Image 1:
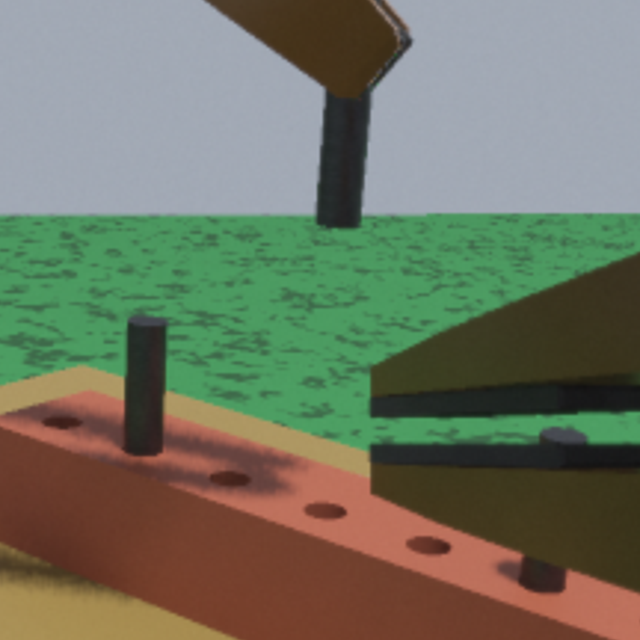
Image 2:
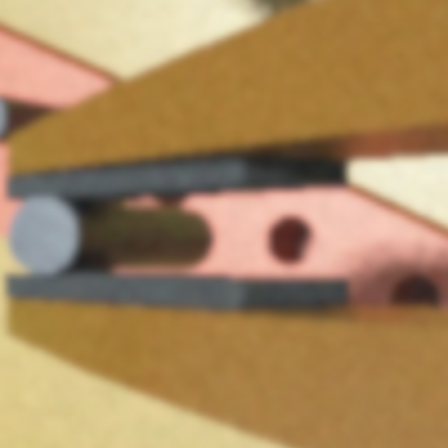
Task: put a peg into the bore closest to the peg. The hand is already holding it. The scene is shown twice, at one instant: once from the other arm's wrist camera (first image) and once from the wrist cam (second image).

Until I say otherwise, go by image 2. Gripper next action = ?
Shift the peg 1.8 mm away from the viewer. Then slide it straight in.
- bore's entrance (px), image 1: (325,510)
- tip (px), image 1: (337,224)
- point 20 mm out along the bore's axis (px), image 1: (336,379)
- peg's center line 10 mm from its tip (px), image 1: (343,149)
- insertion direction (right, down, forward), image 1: [-0.10, 0.94, 0.33]
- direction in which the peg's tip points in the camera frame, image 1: [-0.10, 0.94, 0.33]
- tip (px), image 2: (185,238)
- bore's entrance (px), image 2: (290,240)
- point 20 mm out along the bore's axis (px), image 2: (238,239)
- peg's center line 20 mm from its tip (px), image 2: (103,236)
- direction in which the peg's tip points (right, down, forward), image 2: [0.43, 0.00, 0.90]
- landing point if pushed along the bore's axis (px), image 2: (304,241)
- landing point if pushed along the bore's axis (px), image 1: (313,508)

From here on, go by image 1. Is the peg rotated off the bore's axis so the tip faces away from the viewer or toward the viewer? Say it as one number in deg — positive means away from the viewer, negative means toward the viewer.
0

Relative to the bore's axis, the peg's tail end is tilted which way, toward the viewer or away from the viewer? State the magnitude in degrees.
0 deg
